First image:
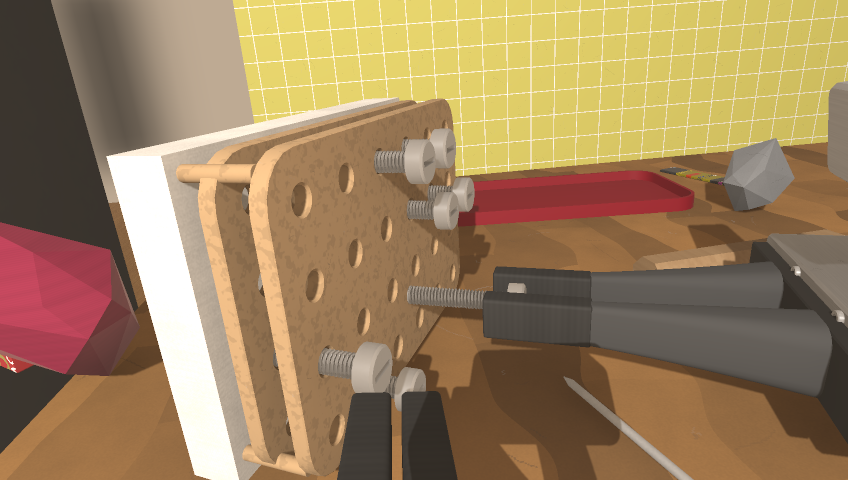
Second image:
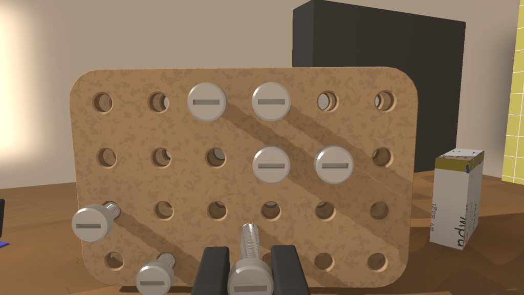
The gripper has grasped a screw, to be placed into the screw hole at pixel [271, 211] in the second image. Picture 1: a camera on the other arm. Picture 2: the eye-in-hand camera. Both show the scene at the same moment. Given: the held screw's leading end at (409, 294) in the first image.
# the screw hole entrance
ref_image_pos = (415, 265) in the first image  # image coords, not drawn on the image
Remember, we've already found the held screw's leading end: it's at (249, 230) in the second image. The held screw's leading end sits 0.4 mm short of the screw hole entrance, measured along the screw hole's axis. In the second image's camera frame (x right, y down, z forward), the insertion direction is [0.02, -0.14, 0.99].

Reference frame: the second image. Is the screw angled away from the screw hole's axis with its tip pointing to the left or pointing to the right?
Left

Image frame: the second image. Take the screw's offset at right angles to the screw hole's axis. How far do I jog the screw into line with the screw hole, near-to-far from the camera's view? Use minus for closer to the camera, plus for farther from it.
-9.8 mm

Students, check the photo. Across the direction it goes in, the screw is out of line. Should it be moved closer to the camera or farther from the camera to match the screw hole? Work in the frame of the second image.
Closer
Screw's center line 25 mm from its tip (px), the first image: (467, 298)
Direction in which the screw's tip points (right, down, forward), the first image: [-0.95, -0.03, 0.31]
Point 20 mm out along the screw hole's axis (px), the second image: (271, 227)
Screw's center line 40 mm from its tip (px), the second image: (250, 276)
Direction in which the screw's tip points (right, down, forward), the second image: [-0.04, -0.14, 0.99]
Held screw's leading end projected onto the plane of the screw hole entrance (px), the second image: (249, 229)
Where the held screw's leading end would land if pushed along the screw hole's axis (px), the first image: (408, 294)
